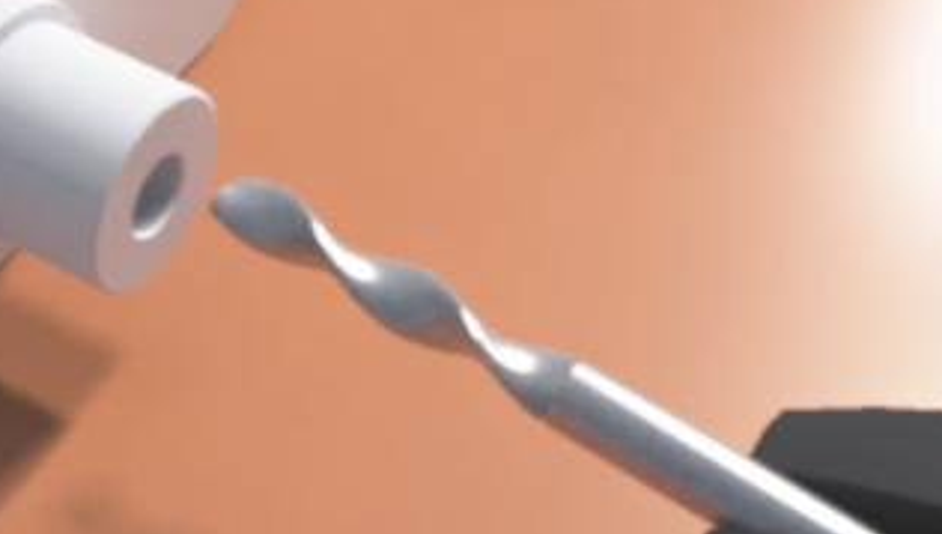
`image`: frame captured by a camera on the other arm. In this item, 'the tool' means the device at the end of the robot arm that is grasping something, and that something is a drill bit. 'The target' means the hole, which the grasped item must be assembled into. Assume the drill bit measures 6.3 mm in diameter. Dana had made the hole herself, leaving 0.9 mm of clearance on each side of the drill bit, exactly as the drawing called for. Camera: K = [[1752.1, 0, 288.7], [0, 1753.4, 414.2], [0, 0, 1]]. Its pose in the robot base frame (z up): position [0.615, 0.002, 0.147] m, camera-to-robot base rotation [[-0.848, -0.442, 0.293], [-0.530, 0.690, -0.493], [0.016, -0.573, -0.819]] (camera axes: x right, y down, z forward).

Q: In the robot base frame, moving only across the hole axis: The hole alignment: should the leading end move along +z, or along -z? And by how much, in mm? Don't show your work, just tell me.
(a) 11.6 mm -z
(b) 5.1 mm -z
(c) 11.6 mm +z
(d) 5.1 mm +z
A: b

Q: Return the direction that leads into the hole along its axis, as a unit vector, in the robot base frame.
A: [1.00, 0.00, 0.00]

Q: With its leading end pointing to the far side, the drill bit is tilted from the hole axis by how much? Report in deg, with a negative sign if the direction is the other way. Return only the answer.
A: 3.1

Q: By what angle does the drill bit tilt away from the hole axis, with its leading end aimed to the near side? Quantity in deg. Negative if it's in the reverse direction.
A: -3.1

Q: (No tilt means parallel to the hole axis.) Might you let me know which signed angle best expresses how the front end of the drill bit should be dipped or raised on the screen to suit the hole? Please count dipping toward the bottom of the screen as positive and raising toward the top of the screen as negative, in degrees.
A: +4.3°

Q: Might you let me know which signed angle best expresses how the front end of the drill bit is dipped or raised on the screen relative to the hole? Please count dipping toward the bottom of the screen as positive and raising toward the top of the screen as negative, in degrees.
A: -4.3°

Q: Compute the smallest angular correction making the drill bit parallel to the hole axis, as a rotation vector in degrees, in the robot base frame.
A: [0, 0, 5]

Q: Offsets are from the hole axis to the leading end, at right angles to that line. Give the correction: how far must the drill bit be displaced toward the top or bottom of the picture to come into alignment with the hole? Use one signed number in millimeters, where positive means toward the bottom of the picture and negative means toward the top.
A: +2.9 mm

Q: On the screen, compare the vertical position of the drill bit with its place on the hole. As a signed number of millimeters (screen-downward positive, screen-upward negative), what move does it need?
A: +2.9 mm

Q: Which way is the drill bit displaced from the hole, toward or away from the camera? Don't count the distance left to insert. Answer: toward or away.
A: toward

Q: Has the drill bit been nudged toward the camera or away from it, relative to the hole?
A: Toward it

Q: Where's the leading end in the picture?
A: (228, 195)

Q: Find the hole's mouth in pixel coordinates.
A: (159, 195)

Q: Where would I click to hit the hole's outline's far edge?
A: (174, 202)

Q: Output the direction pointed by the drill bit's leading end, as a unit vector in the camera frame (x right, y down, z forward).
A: [-0.79, -0.50, 0.34]

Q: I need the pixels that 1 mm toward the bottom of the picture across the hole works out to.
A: 10.6

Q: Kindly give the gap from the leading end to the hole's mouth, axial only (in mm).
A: 8.1 mm

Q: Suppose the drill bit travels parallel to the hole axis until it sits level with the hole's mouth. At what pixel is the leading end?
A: (155, 159)

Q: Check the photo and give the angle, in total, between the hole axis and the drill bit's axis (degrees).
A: 5.3°

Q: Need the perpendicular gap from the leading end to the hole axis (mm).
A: 5.1 mm
